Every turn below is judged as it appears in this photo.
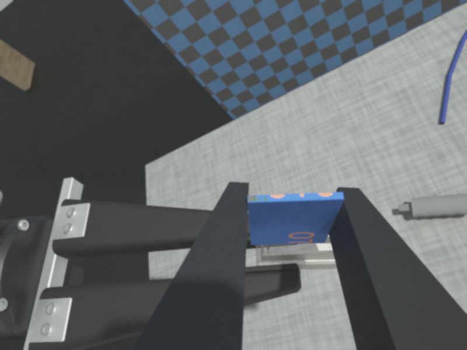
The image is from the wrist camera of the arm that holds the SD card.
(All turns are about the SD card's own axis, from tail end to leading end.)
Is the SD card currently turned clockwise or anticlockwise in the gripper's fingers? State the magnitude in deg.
anticlockwise, 4°
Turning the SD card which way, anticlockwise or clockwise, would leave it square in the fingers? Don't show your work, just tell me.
clockwise
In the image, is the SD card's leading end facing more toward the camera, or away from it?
away
